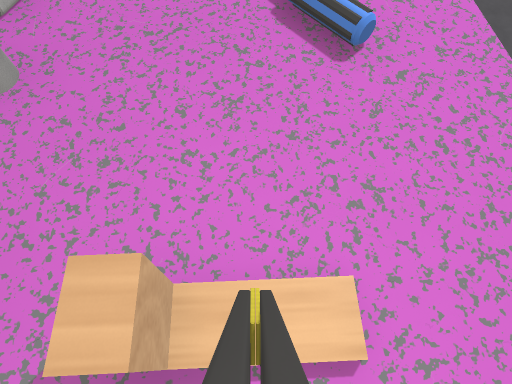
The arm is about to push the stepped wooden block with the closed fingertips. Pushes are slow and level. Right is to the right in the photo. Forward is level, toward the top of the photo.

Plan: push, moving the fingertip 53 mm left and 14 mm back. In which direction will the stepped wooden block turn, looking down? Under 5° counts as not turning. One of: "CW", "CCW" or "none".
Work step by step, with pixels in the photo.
The push goes from (255, 307) to (93, 353).
In the photo, it goes mostly left.
The center of mass is at (180, 320). Projected to the push's height, it's at (161, 309).
The push's line passes below the center of mass.
Pushing left, below the center of mass, turns it clockwise.
Answer: CW

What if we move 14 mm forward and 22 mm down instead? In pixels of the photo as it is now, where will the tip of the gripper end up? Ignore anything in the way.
(255, 281)

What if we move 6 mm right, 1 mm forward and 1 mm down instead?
(273, 306)

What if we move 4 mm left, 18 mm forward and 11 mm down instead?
(244, 265)

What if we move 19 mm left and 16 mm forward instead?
(204, 261)

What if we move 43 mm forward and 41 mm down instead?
(255, 232)

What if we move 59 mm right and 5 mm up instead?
(431, 305)
